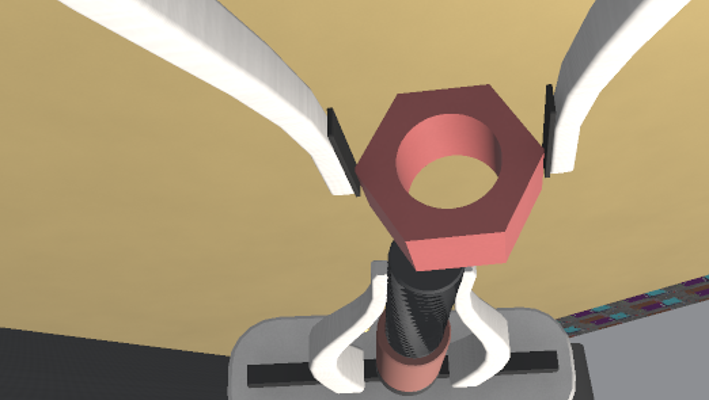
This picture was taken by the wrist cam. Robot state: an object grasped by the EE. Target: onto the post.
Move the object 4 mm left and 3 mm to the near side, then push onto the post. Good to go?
No. Swing the object's tail end 9.9 degrees right and 2.7 degrees to the far side, pivoting on its leading end. Then make that move, and push it straight on.
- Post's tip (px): (427, 256)
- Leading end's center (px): (455, 197)
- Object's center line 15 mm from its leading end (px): (449, 164)
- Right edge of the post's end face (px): (463, 264)
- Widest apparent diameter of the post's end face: 73 px
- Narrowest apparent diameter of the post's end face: 67 px
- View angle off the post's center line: 21.9 degrees
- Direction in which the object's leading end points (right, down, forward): [0.07, 0.33, 0.94]
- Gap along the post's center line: 29 mm
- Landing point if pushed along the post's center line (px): (443, 248)
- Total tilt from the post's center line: 10.2 degrees
